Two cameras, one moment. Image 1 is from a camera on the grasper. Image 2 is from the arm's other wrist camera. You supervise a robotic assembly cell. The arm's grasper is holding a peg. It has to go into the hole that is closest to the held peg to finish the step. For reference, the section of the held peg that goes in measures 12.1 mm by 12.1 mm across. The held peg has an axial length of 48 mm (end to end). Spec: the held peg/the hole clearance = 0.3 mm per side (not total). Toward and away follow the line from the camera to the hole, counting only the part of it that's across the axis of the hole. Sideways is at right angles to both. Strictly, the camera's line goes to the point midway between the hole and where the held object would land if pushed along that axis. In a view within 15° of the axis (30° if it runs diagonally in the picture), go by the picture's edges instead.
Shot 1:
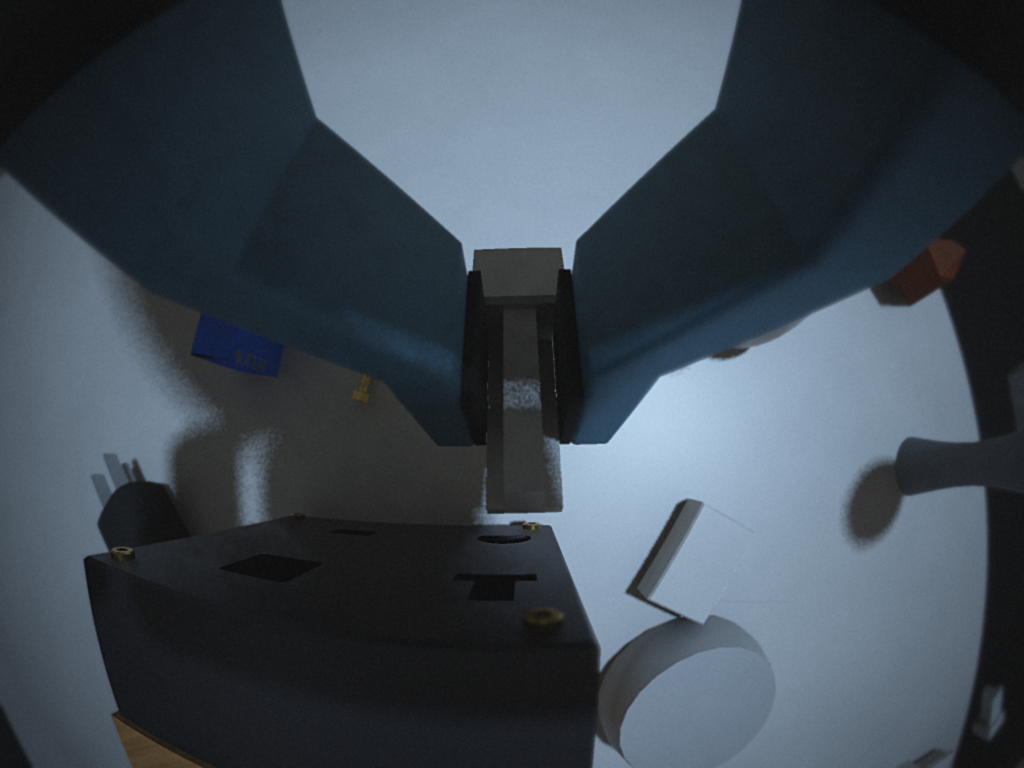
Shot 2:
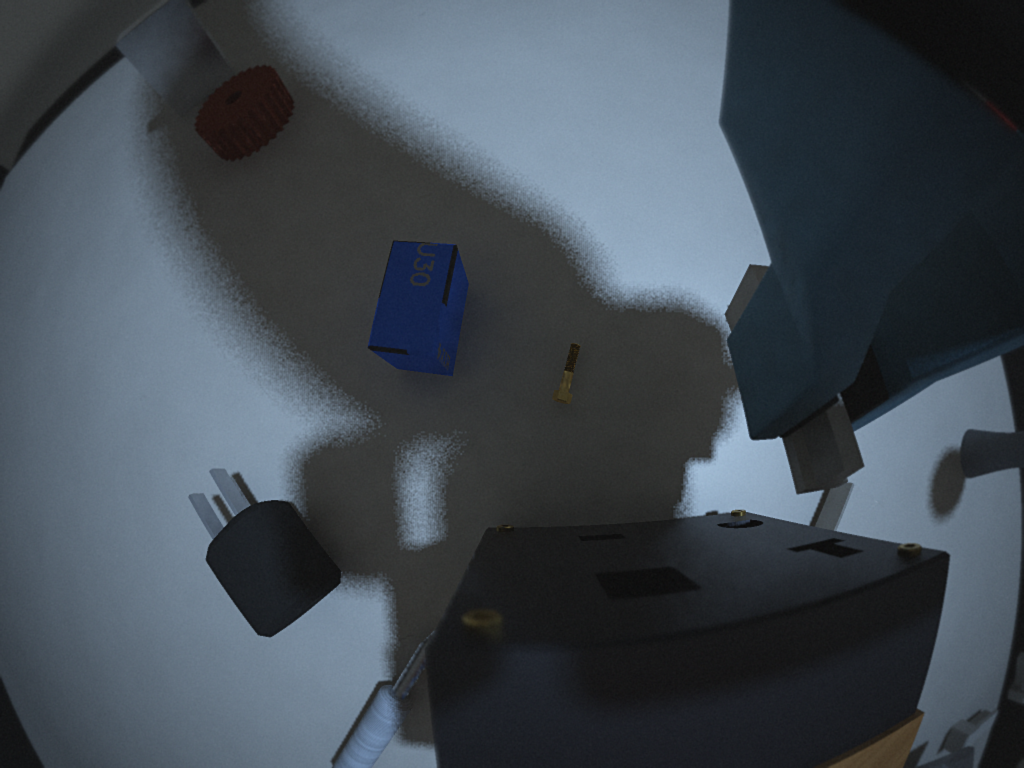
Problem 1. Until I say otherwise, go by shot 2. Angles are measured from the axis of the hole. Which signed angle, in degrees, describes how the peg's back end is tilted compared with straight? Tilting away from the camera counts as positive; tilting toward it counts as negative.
+16°
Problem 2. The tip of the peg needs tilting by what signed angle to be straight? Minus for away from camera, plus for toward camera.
-16°
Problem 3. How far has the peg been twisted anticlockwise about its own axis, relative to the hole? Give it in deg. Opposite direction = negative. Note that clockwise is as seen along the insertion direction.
0
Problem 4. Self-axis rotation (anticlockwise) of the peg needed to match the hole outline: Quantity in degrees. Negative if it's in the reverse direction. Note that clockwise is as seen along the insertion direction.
0
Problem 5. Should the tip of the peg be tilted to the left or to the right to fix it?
The tip should be tilted to the left.
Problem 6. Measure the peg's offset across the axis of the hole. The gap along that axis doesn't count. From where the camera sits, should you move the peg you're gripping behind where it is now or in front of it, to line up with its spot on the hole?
In front
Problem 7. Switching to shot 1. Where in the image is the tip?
(524, 503)
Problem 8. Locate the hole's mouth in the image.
(493, 586)
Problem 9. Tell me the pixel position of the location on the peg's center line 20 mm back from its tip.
(521, 388)
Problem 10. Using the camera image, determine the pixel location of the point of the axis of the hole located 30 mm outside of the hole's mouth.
(490, 378)
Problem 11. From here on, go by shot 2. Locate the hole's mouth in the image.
(830, 548)
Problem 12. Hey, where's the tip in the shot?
(836, 480)
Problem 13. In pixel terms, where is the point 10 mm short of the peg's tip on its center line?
(822, 432)
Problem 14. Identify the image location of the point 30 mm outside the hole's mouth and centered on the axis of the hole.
(826, 380)
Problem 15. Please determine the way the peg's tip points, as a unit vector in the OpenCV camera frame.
[0.01, 0.86, -0.52]
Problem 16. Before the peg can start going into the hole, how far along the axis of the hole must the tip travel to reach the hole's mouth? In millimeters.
11.7 mm
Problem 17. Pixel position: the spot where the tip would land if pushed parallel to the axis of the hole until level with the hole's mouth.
(834, 541)
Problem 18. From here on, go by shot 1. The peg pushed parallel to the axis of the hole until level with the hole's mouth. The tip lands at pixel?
(525, 578)
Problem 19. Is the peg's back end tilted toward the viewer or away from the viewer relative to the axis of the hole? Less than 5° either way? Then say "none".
Away
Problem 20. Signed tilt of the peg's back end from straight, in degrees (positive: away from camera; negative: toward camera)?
+22°
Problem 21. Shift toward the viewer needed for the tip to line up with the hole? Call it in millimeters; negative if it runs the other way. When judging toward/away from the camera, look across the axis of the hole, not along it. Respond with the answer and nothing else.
+3.9
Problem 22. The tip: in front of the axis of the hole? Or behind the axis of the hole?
Behind
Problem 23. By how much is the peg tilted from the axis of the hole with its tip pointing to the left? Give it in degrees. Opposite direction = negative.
0
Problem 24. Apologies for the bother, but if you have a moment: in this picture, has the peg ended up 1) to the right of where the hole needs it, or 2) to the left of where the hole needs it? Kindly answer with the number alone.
1
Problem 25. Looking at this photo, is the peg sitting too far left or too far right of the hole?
It's sitting too far right.
